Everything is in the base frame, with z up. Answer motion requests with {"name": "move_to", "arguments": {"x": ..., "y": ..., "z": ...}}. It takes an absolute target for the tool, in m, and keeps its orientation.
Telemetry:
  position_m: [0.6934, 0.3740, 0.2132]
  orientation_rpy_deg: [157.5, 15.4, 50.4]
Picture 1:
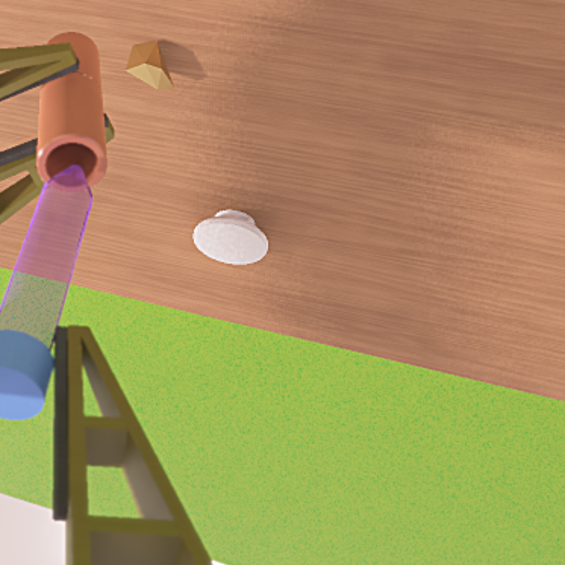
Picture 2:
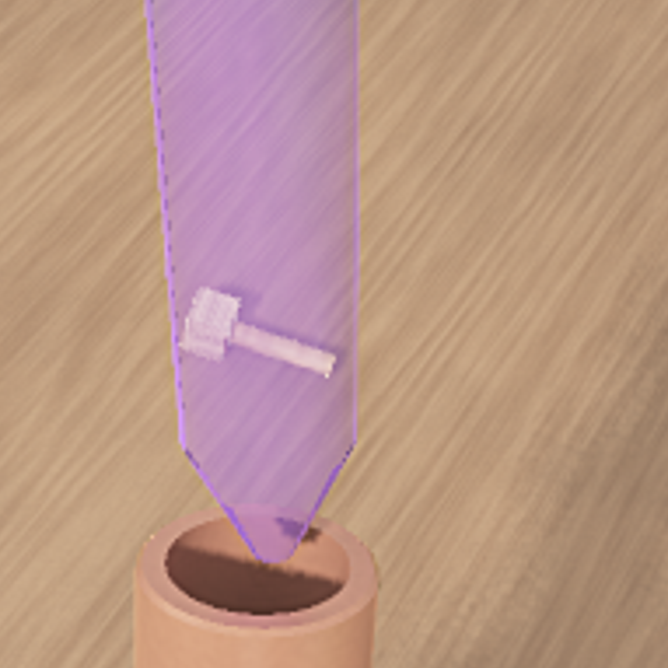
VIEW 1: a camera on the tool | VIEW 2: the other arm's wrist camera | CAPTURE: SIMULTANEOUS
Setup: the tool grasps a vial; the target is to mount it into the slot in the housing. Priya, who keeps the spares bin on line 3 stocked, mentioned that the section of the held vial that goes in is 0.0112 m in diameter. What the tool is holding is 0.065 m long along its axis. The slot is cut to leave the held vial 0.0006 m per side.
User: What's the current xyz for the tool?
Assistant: [0.6934, 0.3740, 0.2132]
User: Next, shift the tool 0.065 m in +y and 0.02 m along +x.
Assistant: {"name": "move_to", "arguments": {"x": 0.7134, "y": 0.4390, "z": 0.2132}}
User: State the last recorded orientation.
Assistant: [157.5, 15.4, 50.4]
